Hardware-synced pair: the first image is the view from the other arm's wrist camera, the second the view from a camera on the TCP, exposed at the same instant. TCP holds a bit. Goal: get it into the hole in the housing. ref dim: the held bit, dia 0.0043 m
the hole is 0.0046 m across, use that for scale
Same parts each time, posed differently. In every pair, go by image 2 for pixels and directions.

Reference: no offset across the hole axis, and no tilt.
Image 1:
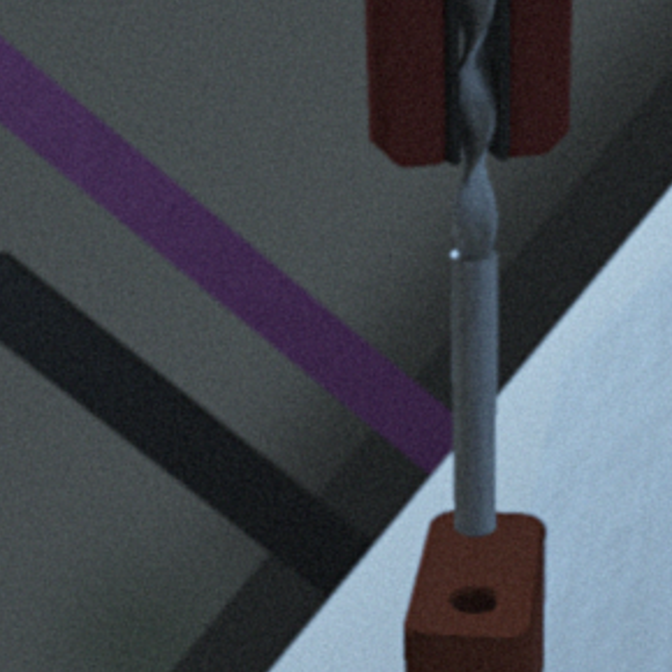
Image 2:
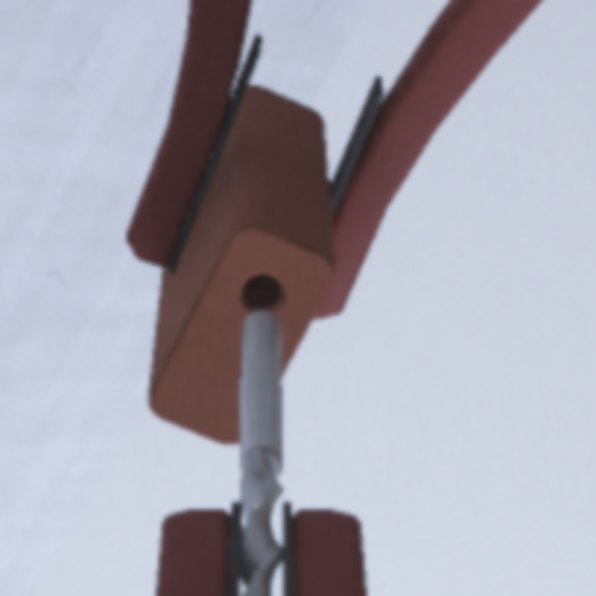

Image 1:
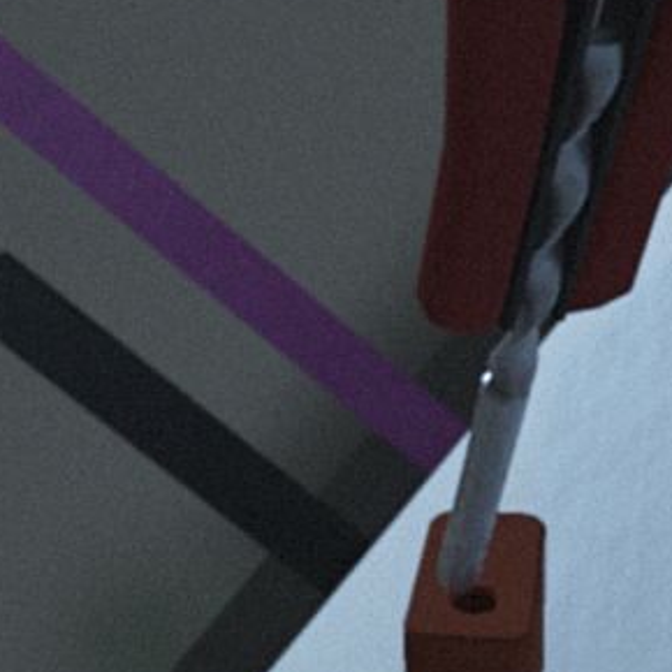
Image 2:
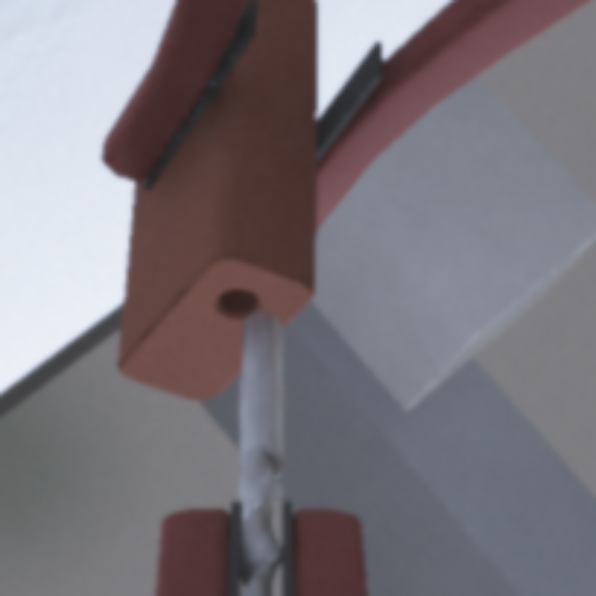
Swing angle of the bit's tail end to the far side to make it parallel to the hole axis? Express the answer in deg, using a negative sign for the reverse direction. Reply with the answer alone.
26.7
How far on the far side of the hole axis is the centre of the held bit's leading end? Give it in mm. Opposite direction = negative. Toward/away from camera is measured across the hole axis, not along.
-2
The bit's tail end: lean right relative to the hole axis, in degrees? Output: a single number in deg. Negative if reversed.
0.6
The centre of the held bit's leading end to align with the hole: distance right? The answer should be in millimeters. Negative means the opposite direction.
-3
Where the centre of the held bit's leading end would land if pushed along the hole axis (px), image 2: (263, 295)

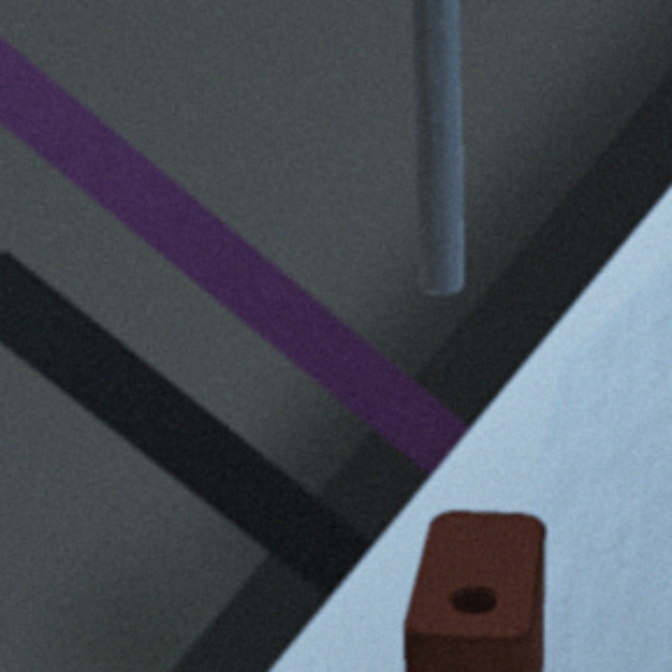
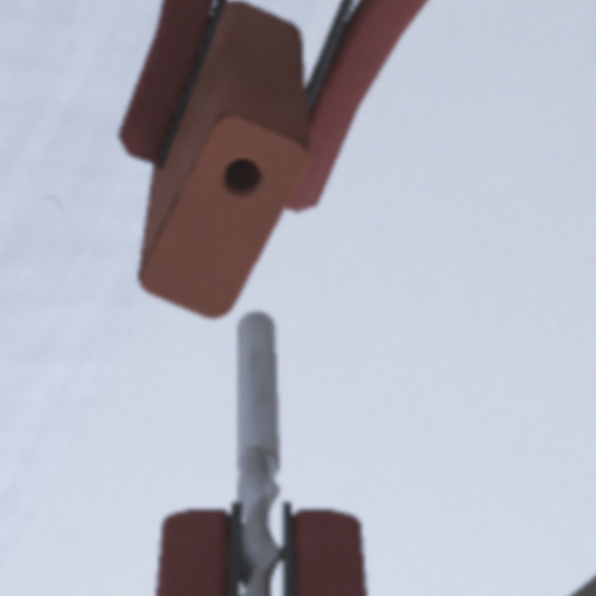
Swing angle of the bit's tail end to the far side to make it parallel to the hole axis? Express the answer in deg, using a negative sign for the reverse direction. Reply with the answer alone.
0.0
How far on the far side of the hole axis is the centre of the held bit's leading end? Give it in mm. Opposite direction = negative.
4
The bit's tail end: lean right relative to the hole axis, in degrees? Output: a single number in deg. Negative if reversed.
0.6
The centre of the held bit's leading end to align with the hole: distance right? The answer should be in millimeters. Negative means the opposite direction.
-2
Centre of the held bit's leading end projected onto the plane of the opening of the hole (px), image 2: (257, 206)

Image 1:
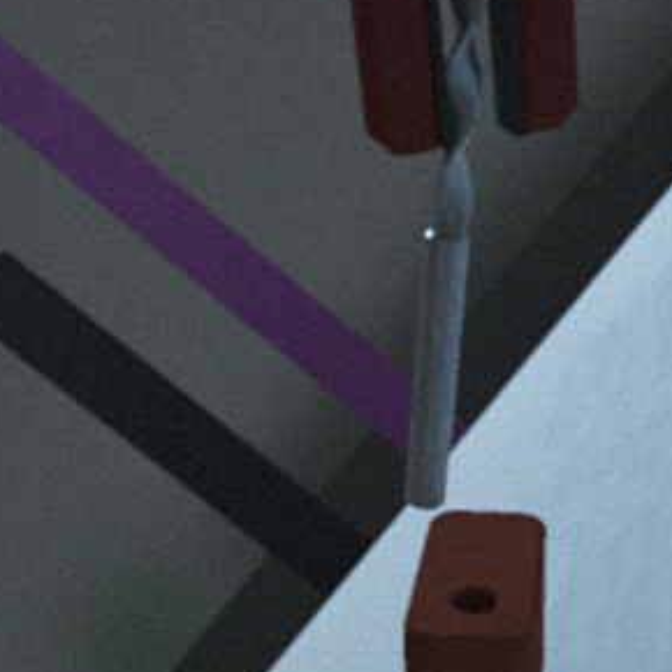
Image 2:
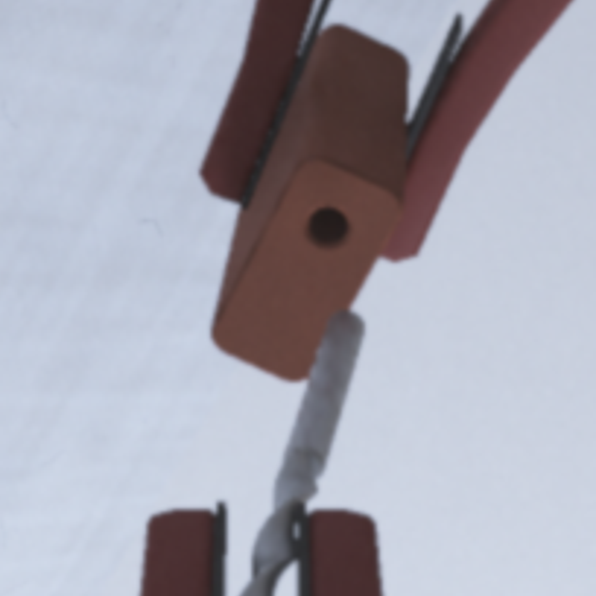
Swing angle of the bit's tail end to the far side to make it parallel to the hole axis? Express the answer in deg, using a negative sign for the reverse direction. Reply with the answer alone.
-0.9
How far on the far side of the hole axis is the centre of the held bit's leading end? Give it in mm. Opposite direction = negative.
8
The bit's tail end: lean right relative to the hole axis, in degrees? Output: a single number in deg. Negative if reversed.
-5.7
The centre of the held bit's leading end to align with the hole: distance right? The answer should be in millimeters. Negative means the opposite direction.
-3
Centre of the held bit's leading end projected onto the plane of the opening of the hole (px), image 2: (350, 294)

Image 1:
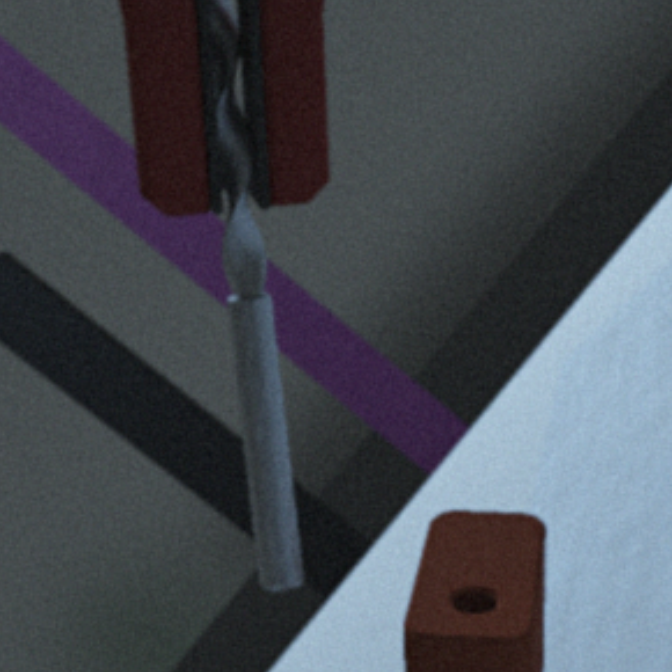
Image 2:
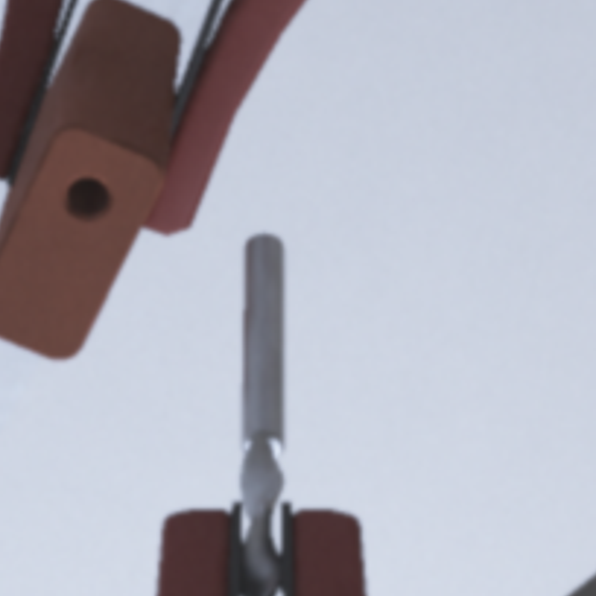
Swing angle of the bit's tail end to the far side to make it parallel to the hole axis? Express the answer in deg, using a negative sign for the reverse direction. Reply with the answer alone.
-16.0
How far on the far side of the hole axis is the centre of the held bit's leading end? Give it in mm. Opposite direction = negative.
2
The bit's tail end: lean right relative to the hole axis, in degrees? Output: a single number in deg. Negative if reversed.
1.5
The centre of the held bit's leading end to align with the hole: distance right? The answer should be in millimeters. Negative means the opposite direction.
-20
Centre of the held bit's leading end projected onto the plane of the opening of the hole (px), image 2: (264, 232)

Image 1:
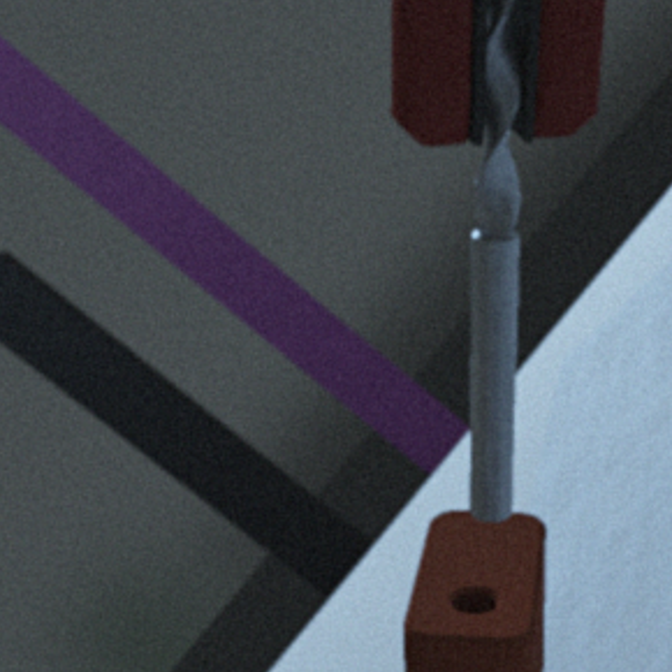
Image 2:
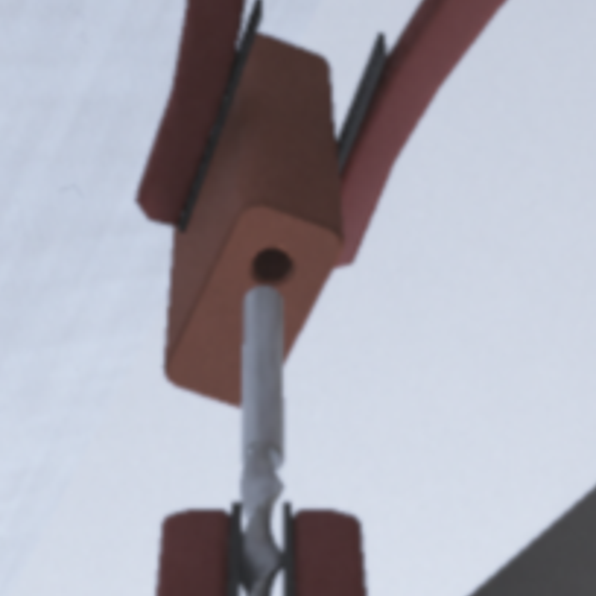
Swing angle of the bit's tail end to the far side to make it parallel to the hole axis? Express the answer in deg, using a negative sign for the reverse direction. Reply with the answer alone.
1.2
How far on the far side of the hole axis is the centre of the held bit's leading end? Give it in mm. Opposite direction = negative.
-2
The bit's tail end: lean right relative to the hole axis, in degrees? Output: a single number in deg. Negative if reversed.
-0.4
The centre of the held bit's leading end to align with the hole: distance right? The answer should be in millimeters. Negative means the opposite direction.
1
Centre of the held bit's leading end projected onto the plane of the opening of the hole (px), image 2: (263, 249)
